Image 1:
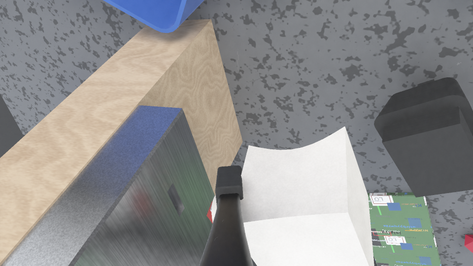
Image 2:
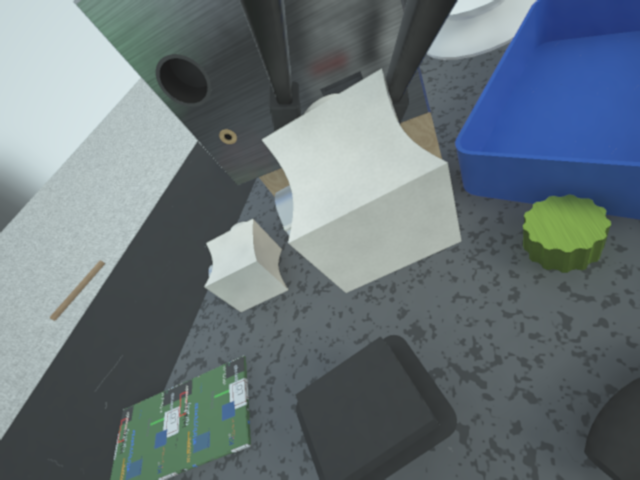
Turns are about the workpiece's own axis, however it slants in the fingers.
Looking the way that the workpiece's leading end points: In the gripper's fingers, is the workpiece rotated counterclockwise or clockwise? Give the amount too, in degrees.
counterclockwise, 25°
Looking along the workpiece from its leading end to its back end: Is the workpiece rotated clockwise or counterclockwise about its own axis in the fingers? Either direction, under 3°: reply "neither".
clockwise
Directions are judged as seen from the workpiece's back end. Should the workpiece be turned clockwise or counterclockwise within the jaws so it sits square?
clockwise
